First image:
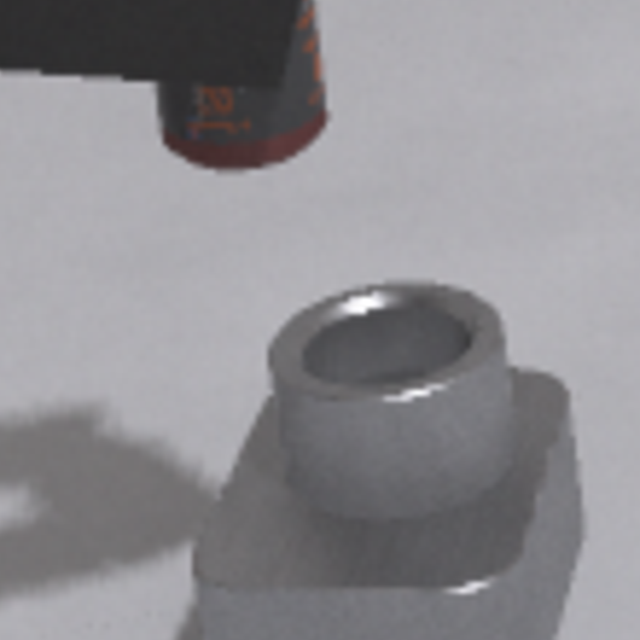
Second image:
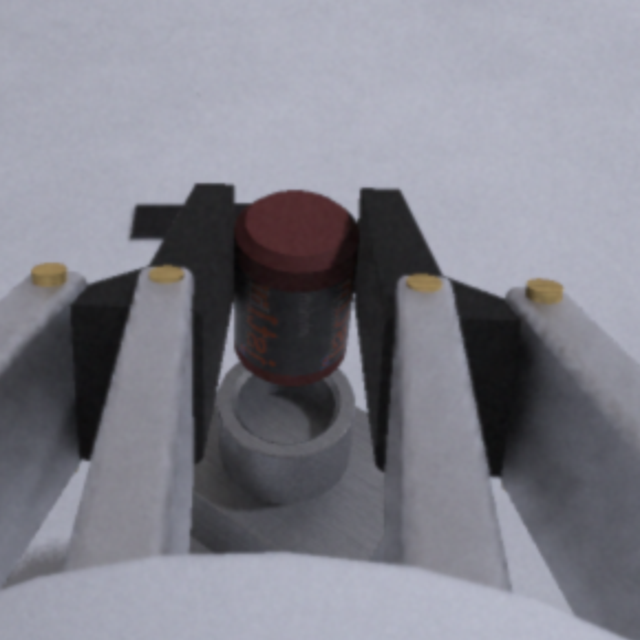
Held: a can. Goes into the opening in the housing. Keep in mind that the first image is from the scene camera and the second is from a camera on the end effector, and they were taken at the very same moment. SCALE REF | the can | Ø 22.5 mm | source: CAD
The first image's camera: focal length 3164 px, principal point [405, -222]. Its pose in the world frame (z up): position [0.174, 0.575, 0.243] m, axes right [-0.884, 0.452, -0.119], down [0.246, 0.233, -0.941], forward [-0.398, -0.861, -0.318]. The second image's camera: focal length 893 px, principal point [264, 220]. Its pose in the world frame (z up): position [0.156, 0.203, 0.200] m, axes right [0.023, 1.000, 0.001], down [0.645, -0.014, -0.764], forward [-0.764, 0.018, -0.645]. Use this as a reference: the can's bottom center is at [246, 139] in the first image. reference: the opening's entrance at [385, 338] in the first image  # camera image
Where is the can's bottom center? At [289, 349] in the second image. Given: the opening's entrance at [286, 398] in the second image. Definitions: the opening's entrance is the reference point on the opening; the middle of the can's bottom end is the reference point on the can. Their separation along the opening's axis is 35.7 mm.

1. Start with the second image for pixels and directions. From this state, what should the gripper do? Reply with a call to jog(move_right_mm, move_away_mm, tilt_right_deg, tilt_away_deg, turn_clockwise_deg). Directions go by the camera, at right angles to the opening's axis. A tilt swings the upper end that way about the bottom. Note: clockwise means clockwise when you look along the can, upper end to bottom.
jog(-0.5, 15.9, -1, -1, 0)
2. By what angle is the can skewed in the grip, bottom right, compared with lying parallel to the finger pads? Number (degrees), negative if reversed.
-1
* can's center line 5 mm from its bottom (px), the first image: [242, 106]
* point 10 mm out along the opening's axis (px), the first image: [376, 274]
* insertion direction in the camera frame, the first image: [0.12, 0.94, 0.32]
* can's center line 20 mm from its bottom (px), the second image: [294, 275]
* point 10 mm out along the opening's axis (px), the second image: [286, 371]
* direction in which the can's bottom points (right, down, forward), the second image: [-0.03, 0.78, 0.63]
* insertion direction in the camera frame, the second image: [0.00, 0.76, 0.65]
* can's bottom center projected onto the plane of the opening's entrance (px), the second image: [286, 455]
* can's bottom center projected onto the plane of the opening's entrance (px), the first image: [281, 373]
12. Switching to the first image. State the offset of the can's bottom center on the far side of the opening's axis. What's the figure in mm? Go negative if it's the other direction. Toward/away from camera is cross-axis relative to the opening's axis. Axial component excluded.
-5.5
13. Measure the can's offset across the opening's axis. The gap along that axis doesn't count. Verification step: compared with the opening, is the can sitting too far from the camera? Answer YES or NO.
NO
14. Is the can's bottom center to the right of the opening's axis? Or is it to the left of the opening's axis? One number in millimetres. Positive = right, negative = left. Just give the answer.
-15.0
